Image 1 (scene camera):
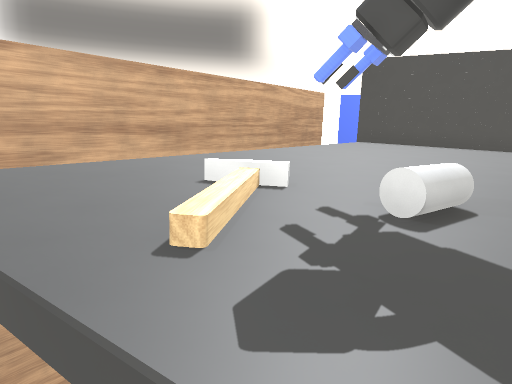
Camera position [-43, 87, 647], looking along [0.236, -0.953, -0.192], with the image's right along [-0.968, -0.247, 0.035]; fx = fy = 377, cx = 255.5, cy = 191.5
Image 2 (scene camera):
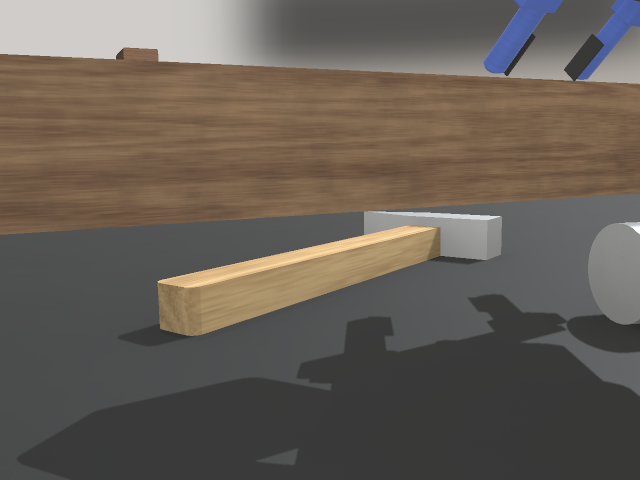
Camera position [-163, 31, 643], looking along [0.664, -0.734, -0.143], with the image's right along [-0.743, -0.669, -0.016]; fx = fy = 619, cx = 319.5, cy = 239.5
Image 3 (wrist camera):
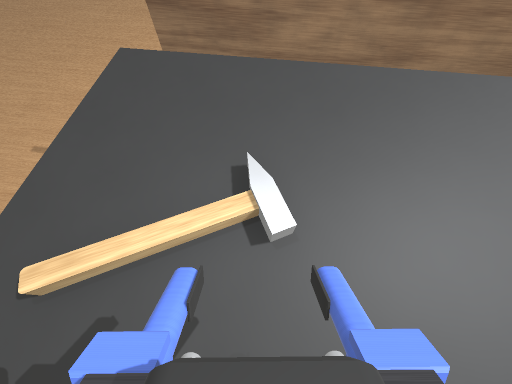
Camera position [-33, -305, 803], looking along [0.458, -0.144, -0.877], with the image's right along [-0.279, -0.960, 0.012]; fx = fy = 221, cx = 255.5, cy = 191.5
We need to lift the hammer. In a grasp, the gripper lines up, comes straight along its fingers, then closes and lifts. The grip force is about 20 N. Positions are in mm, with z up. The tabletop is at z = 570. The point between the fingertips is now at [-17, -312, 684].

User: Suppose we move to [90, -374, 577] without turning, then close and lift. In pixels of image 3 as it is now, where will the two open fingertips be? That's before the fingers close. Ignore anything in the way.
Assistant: [257, 182] and [302, 182]

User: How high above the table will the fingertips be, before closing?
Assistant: 7 mm

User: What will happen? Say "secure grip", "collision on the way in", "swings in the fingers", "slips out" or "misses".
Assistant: collision on the way in

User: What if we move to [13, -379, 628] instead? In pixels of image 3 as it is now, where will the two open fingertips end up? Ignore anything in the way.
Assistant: [289, 224] and [354, 224]

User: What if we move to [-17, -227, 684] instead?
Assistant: [18, 328] and [139, 327]
